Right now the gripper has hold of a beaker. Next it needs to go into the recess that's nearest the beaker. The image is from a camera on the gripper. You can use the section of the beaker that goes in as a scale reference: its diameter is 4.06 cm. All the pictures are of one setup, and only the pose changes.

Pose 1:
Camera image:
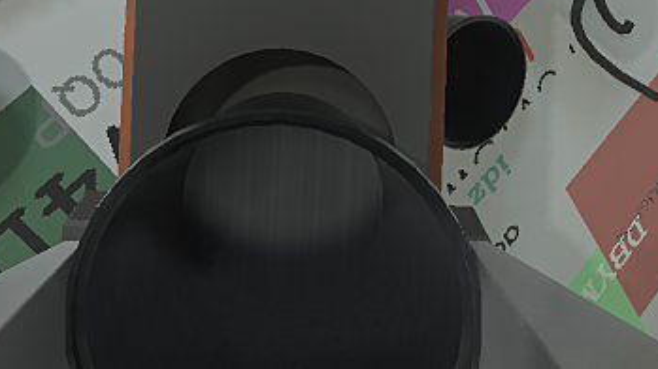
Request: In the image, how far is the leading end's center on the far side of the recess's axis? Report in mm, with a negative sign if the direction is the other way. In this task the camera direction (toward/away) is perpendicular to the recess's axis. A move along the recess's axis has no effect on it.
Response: +2

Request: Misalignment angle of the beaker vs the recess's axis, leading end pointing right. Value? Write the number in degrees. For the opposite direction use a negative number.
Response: 0

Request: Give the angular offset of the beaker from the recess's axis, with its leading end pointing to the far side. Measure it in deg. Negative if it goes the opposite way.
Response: 0
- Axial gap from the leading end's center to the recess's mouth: 9 mm

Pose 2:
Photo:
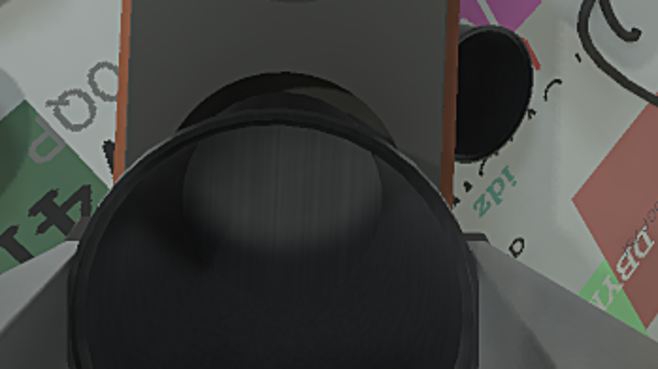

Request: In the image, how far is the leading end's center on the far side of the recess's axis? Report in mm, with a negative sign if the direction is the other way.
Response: 0

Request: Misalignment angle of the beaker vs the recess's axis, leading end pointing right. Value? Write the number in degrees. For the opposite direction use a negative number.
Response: 0

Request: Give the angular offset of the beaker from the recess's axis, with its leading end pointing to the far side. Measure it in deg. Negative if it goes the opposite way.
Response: 0
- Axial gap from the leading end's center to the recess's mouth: 0 mm

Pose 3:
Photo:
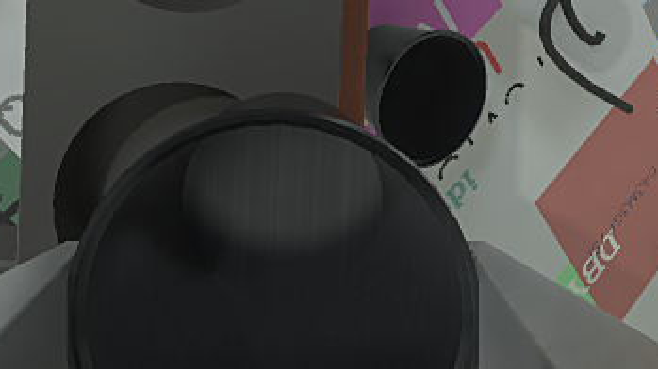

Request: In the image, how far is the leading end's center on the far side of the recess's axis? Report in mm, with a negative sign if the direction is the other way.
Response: -6

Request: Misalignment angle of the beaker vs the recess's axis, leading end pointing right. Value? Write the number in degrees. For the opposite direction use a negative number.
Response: 0

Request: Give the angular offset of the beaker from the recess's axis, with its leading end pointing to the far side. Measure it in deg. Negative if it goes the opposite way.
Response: 0
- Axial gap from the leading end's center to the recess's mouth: 0 mm

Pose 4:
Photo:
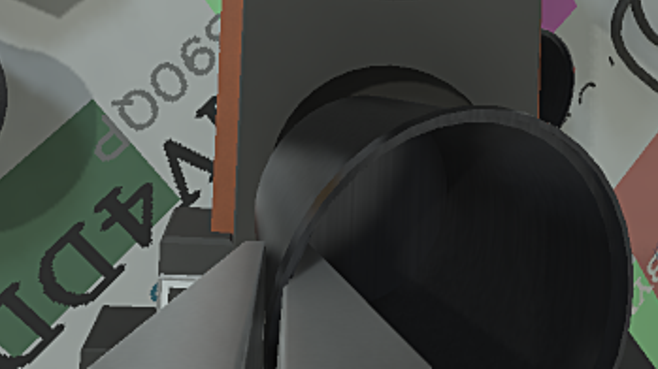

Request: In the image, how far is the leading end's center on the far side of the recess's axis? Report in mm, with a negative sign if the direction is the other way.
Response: -2

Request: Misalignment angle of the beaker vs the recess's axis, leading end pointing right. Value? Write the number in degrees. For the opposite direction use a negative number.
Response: -19

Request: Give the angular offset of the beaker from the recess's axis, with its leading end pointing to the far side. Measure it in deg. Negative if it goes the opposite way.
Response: -4
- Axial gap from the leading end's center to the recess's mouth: 11 mm

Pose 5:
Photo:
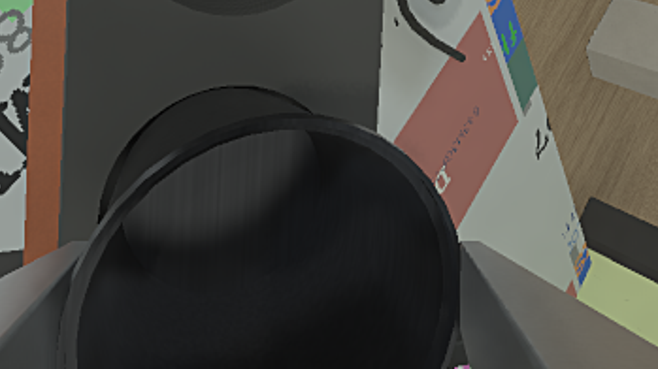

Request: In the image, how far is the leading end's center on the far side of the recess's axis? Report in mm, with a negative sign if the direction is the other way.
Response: -4

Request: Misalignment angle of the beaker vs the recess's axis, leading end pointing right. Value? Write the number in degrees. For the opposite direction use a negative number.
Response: 0

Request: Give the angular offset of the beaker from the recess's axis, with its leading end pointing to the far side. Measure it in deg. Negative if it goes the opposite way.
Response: 0
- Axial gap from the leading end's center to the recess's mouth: 0 mm
